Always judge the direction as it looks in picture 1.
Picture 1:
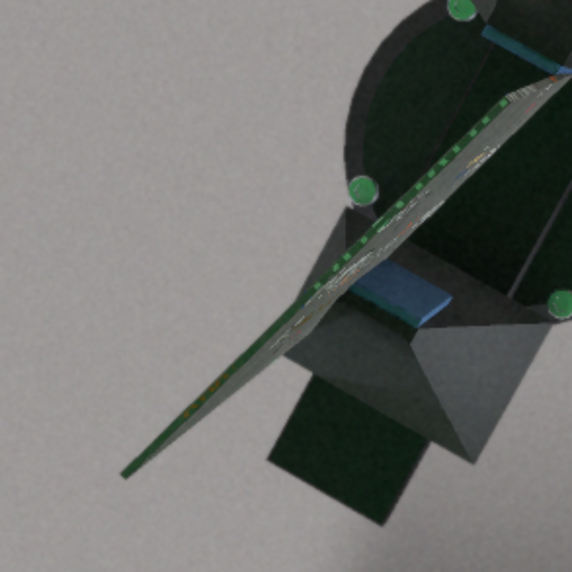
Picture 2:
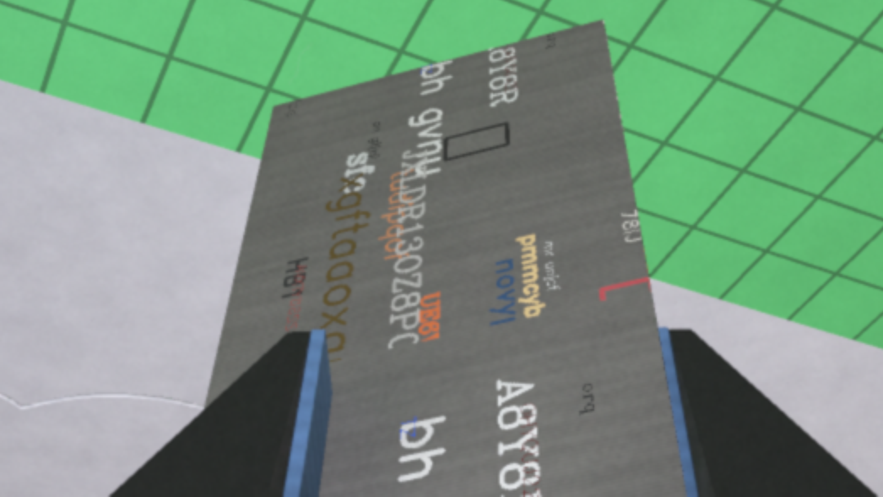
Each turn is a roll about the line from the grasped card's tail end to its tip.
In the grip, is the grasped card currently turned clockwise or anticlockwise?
clockwise

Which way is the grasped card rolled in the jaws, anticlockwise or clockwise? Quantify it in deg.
clockwise, 17°
